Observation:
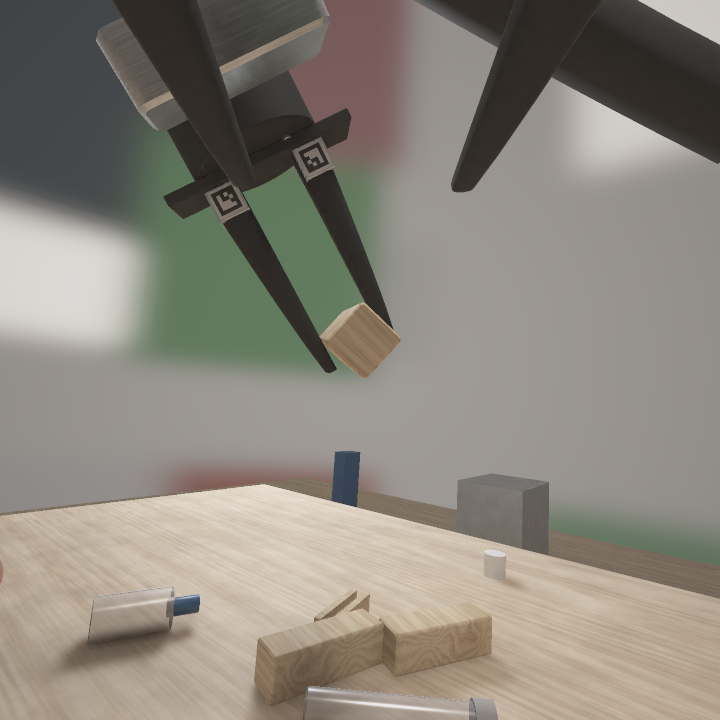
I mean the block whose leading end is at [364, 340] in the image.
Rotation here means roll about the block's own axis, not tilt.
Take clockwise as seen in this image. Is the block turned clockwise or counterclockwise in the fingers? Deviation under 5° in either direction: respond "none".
counterclockwise
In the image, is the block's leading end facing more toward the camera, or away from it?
toward
